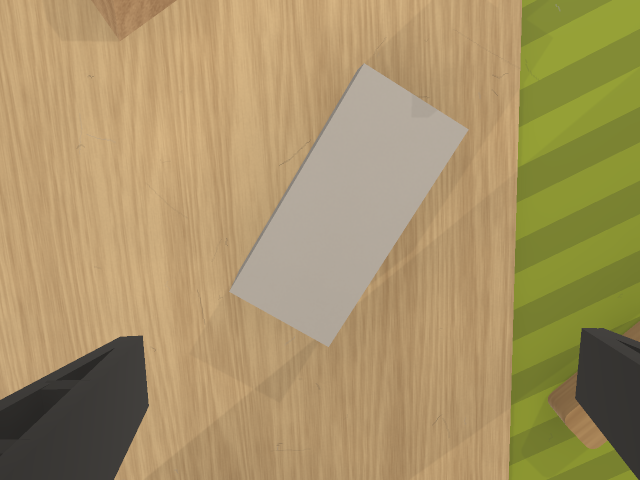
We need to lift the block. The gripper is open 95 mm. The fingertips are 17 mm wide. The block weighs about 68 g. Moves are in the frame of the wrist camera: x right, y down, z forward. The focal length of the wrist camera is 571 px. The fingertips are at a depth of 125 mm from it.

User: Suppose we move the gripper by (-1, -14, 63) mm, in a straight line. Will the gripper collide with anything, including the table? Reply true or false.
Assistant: false

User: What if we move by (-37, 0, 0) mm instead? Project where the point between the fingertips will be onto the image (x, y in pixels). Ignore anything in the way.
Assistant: (194, 367)
